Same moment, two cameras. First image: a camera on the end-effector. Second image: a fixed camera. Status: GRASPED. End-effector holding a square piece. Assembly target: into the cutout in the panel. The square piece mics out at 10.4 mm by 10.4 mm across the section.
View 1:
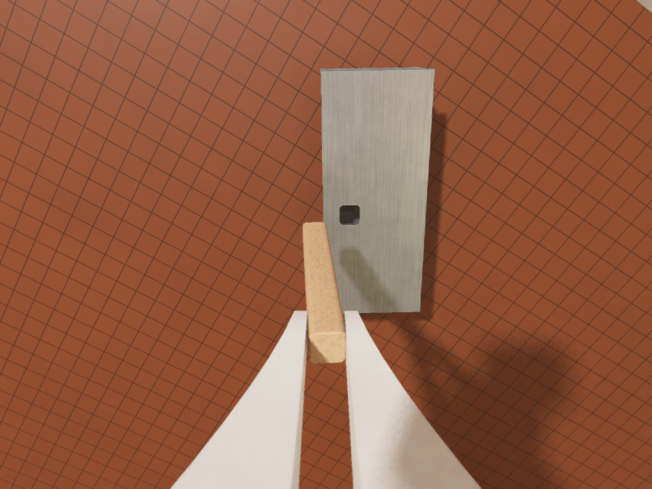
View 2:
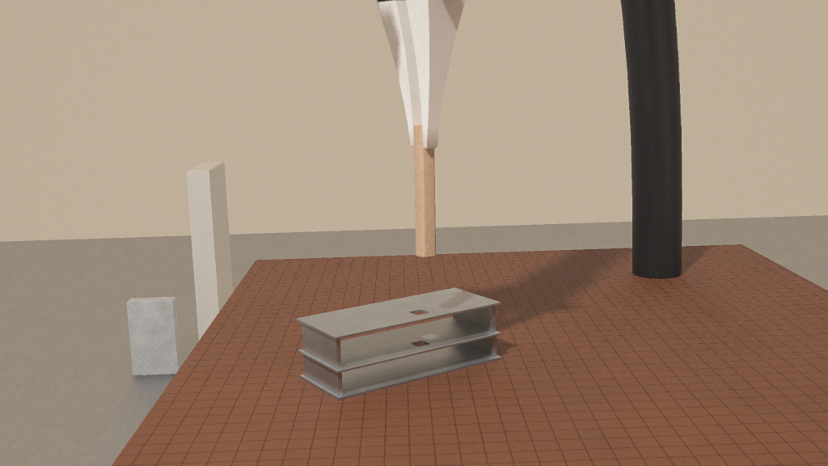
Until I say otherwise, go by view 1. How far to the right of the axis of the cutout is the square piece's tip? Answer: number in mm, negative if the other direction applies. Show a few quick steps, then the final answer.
Tip at (314, 233), cutout at (349, 215)
Gap along the axis ≈ 42.0 mm
Pushed straight in, it lands at (315, 205)
Its miss has a component of 33.3 px to the left
Scale that way ≈ 1.92 px/mm
Offset = 33.3 / 1.92 = 17.3 mm
So: -17.3
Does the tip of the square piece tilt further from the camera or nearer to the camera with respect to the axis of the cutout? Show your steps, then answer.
If it were straight, the square piece would be seen about 20° from end-on
It's seen about 23° from end-on
Its rear end leans 23 - 20 = 3° further from the camera, so its tip points nearer to the camera
So: nearer
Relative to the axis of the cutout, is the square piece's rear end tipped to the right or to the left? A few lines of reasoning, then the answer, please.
Tip at (314, 233)
50 mm back along its center line: (321, 288)
If it were straight, that would be at (313, 282)
The difference has a component of 7.3 px to the right
At about 2.93 px/mm, that's 7.3 / 2.93 = 2.5 mm
Its rear end leans asin(2.5 / 50) = 3° that way, so its tip points to the left
So: right
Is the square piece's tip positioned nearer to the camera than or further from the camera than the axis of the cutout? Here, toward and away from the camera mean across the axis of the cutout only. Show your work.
View 1: tip at (314, 233), cutout at (349, 215)
View 2: tip at (425, 256), cutout at (419, 312)
Let g be the gap along the axis, d the offset away from view 1's camera, and s the offset to the right in view 1
s ≈ -17.4 mm
In view 1 it looks 4.8 mm out along the axis: 0.31 g + 0.95 d + 0.11 s = 4.8
In view 2 it looks 35.7 mm out along the axis: 0.96 g + 0.16 d + 0.21 s = 35.7
Solving: g = 42.1 mm, d = -6.7 mm
So: nearer
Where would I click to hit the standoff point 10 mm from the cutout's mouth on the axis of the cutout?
(350, 221)
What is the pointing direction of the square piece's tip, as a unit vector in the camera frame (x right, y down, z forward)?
[-0.07, -0.40, 0.91]
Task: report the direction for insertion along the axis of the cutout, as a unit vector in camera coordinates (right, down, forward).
[-0.01, -0.36, 0.93]
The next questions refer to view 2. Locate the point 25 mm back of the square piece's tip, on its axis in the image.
(425, 217)
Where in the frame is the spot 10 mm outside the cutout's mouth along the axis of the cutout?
(418, 297)
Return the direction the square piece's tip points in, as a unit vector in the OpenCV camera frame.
[0.02, 0.99, 0.11]
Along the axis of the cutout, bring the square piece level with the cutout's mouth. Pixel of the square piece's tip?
(427, 319)
